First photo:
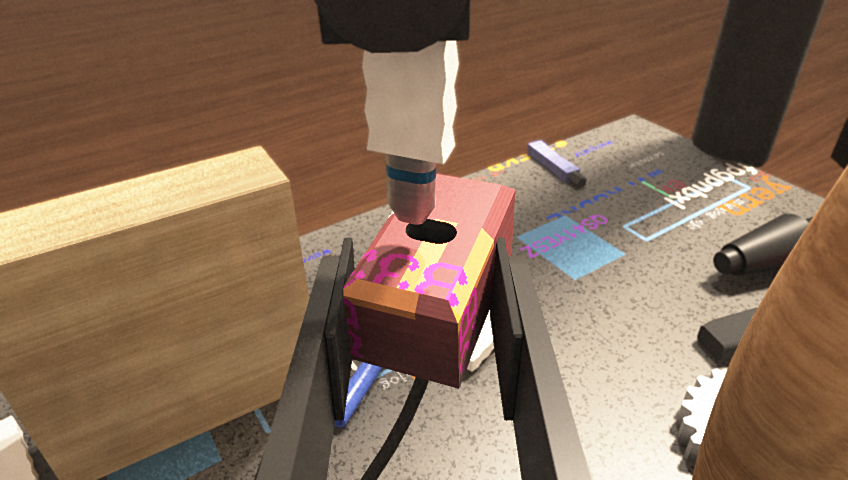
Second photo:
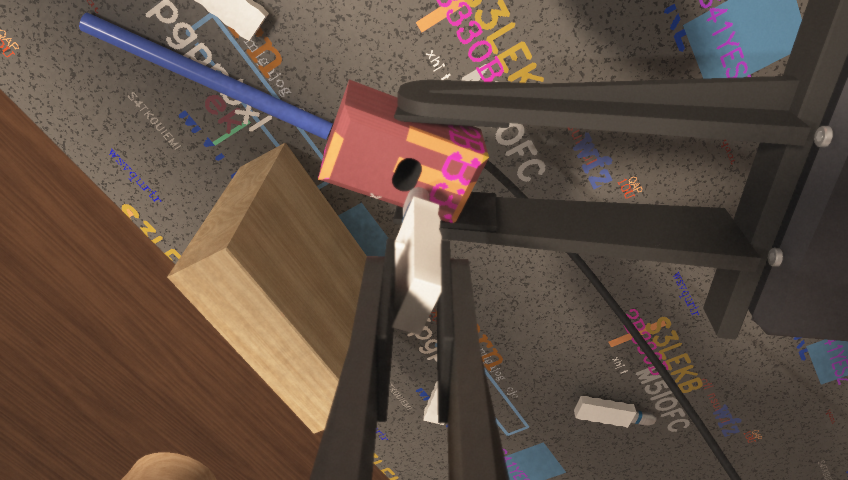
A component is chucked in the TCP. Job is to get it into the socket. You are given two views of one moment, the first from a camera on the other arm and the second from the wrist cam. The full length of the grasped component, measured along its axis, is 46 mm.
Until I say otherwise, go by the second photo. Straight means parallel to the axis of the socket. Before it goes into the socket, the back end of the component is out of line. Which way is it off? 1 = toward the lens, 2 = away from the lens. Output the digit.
1
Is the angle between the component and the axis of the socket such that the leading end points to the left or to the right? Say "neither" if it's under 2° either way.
neither
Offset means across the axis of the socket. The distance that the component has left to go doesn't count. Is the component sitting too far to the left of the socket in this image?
No
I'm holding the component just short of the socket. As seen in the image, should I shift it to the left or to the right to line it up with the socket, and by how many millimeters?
To the left, 2.1 mm
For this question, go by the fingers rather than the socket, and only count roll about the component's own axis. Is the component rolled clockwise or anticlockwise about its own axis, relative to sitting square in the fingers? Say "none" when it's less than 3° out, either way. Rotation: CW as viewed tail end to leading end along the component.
clockwise
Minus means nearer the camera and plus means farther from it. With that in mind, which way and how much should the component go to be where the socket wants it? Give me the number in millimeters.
-3.5 mm
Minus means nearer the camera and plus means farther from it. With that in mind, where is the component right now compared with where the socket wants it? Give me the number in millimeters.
+3.5 mm
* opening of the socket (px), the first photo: (431, 230)
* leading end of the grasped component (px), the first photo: (411, 217)
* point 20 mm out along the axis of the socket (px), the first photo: (426, 137)
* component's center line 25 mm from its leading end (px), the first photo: (410, 86)
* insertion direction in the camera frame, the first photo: [0.05, 0.76, 0.65]
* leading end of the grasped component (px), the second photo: (416, 196)
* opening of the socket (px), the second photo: (406, 175)
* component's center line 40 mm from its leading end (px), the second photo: (416, 289)
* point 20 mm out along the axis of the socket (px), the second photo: (408, 216)
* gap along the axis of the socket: 5.1 mm
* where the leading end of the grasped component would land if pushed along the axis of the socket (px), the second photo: (415, 186)
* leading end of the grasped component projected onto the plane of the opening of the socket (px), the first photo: (413, 239)
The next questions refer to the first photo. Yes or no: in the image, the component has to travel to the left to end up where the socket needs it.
No
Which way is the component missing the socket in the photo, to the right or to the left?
It's missing it to the left.
